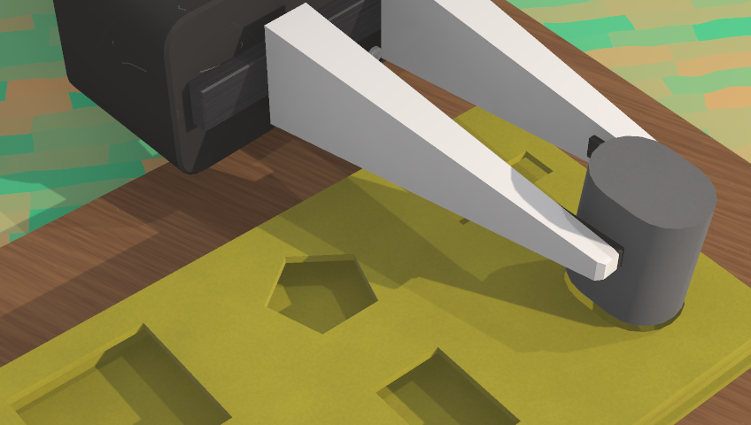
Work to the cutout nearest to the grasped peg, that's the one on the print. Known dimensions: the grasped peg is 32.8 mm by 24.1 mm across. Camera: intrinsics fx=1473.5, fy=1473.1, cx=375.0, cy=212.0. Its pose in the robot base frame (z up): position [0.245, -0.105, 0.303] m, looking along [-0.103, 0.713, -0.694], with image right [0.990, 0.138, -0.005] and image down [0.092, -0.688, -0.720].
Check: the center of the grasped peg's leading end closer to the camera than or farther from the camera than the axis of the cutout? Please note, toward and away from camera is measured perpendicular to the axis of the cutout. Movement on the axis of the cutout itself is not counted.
closer
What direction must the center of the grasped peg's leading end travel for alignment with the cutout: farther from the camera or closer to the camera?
farther
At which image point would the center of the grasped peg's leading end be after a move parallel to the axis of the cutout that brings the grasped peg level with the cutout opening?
[622, 294]
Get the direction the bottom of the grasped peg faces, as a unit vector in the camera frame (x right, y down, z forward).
[-0.06, 0.67, 0.74]
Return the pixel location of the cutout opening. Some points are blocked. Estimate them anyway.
[623, 286]
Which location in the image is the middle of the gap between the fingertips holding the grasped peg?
[655, 232]
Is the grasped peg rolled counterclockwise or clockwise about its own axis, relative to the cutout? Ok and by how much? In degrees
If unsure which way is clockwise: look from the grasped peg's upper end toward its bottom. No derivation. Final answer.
counterclockwise, 5°
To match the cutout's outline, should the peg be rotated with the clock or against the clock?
with
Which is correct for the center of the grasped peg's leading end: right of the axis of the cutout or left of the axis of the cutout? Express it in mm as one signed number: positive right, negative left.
-0.1
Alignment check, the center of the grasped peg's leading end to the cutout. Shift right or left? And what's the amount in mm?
right, 0.1 mm
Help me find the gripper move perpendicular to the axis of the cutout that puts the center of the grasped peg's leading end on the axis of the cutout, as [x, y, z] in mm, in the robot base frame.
[0.4, 2.9, 0.0]
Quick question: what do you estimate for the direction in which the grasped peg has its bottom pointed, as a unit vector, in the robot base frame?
[-0.07, 0.06, -1.00]
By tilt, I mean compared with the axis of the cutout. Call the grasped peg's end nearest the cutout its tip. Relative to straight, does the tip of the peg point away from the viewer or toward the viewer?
away
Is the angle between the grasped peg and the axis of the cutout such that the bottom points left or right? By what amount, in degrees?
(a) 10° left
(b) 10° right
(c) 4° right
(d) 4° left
d
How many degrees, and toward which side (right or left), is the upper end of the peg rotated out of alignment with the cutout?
4° to the right
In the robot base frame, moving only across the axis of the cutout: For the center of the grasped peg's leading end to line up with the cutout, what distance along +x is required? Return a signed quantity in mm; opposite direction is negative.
0.4
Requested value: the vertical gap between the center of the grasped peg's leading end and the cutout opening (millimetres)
5.9 mm
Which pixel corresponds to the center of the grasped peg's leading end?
[624, 278]
